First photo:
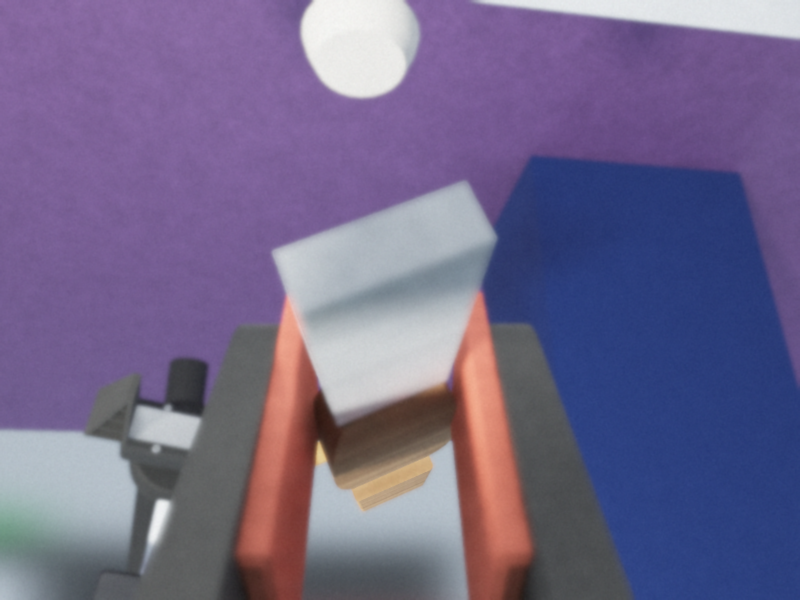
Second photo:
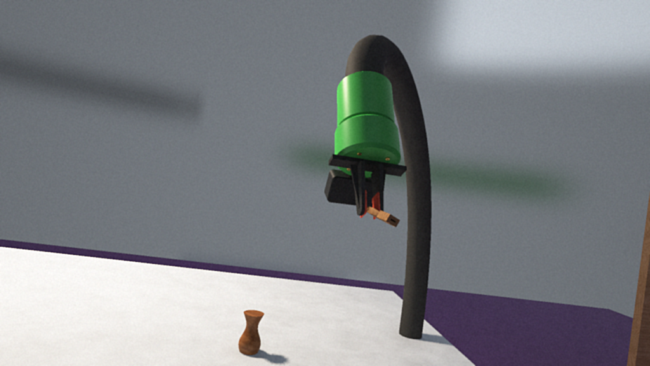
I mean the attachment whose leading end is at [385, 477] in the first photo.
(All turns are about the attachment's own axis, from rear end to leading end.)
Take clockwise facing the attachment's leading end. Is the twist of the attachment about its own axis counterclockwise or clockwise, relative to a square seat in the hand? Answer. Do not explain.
Clockwise

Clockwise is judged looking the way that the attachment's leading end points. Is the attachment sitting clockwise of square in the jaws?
No
